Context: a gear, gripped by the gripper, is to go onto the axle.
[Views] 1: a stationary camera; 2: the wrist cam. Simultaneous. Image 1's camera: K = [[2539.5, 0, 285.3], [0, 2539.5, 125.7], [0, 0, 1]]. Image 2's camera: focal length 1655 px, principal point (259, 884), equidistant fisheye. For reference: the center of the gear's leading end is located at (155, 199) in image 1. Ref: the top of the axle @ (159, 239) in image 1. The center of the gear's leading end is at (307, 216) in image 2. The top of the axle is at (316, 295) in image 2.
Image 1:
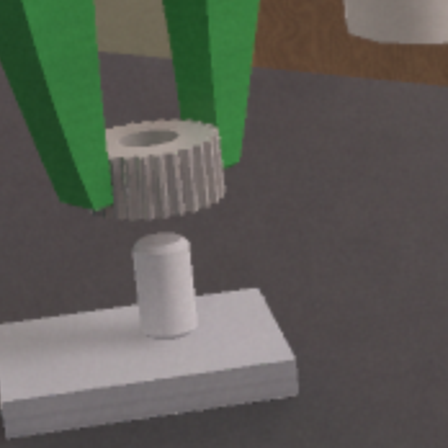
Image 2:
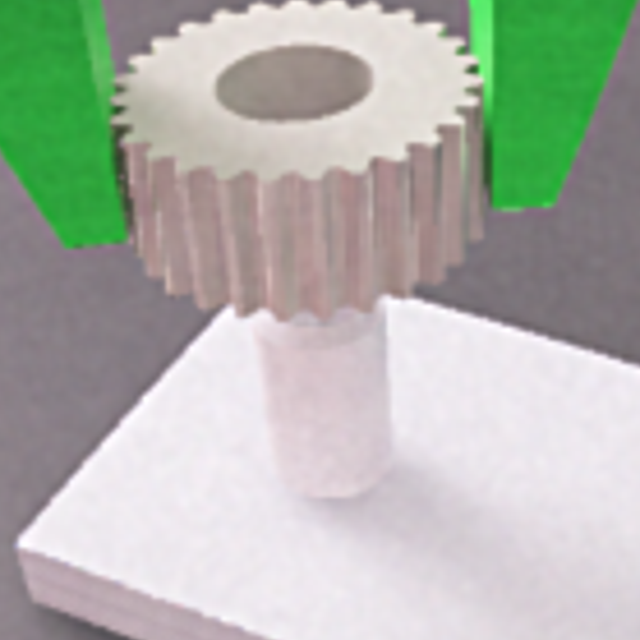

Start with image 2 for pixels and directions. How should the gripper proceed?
It's lined up and straight, so slide it straight on.
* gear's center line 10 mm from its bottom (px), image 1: (149, 149)
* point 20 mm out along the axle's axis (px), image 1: (148, 139)
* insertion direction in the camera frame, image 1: [0.09, 0.96, 0.25]
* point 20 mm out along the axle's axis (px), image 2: (295, 82)
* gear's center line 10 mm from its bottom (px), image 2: (296, 106)
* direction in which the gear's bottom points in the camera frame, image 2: [0.09, 0.53, 0.84]
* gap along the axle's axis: 8.1 mm
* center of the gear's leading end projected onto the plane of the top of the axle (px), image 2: (315, 297)
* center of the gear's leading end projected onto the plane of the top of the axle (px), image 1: (159, 239)
